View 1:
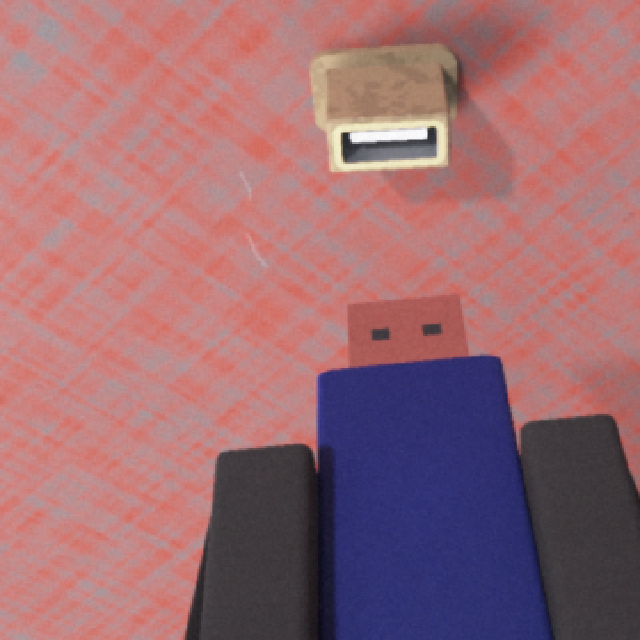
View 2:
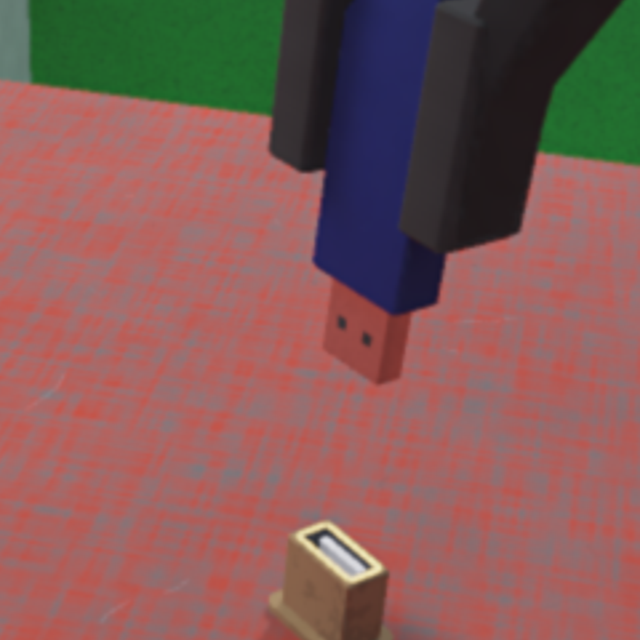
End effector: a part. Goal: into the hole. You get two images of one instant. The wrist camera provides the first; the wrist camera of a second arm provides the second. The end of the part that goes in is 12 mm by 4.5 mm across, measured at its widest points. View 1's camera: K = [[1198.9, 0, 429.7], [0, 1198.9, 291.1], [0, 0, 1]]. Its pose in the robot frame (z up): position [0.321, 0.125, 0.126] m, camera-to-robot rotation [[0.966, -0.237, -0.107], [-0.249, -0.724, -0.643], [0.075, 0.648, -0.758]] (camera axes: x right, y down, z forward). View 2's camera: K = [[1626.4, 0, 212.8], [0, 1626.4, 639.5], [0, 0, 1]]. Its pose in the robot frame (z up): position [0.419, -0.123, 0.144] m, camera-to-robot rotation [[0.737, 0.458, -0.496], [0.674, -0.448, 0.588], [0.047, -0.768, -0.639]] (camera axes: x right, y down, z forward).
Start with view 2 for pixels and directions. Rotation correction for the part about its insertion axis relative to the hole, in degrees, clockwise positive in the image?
+2

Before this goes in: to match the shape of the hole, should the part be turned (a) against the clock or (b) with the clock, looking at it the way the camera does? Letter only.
b

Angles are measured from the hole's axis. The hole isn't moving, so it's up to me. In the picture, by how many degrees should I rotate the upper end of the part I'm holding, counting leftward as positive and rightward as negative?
2°

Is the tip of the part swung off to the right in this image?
No.

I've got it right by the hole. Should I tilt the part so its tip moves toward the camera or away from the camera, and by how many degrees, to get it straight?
Tip away from the camera, 2°

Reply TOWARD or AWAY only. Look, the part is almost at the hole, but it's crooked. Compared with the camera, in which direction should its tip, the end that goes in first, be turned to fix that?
AWAY

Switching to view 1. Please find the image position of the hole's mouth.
(389, 145)

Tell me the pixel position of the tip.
(404, 314)

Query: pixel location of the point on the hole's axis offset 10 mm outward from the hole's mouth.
(393, 190)

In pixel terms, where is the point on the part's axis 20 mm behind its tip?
(417, 447)

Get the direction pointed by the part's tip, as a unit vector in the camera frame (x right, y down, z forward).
[-0.08, -0.61, 0.79]

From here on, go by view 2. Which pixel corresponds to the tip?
(360, 364)

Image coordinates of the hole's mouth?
(338, 551)

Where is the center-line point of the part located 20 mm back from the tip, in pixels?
(382, 229)

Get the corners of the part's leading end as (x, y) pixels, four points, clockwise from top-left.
(321, 349), (345, 342), (401, 379), (376, 387)

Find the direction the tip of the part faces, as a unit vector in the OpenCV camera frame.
[-0.09, 0.78, 0.62]

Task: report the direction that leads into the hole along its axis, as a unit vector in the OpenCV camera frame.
[-0.05, 0.77, 0.64]

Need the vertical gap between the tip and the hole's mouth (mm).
32.6

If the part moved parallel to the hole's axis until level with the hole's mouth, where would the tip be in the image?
(338, 551)

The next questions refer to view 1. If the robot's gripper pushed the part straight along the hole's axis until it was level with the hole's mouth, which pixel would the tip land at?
(389, 145)

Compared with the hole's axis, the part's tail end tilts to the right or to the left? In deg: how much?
0 degrees

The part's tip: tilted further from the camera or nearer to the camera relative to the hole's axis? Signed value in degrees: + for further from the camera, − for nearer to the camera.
3
